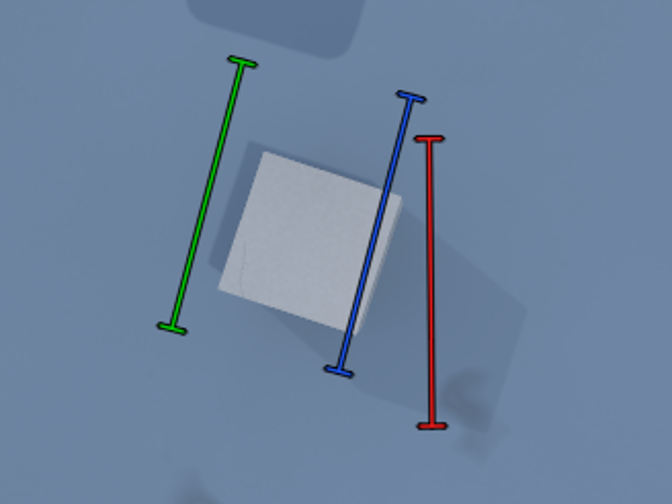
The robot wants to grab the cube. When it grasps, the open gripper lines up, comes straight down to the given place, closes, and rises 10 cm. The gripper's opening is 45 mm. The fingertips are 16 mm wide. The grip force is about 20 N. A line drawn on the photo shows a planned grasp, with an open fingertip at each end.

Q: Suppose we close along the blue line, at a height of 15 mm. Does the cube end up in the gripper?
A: Yes.
